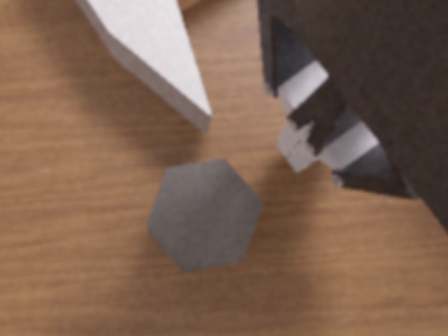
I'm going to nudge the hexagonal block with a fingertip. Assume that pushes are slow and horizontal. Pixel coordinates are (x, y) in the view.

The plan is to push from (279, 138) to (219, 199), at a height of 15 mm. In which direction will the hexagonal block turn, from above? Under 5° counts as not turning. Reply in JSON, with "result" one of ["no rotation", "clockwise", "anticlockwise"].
{"result": "no rotation"}
